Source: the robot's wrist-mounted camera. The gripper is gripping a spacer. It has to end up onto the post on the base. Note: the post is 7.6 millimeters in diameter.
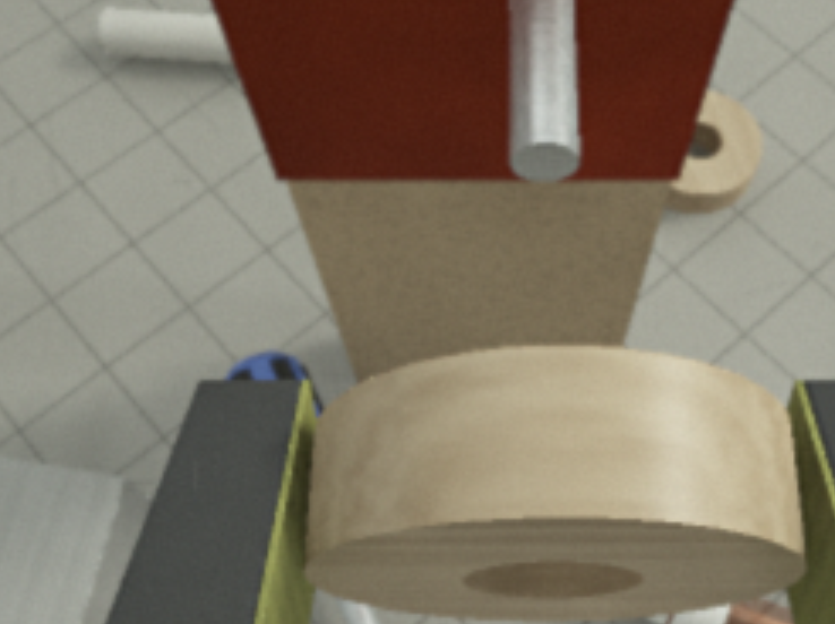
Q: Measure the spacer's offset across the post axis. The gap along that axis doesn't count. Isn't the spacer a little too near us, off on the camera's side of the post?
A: Yes

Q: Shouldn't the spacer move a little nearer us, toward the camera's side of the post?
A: No
